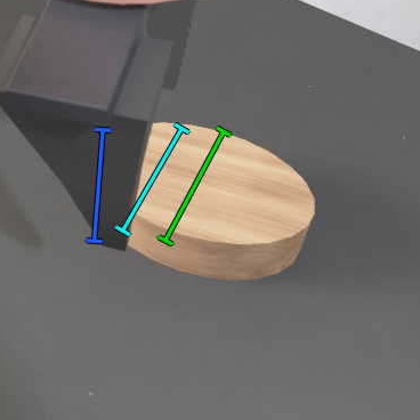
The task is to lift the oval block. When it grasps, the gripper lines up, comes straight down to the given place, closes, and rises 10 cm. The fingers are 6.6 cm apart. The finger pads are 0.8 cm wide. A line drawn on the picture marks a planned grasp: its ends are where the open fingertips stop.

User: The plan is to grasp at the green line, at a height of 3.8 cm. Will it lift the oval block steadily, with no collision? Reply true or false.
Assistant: false
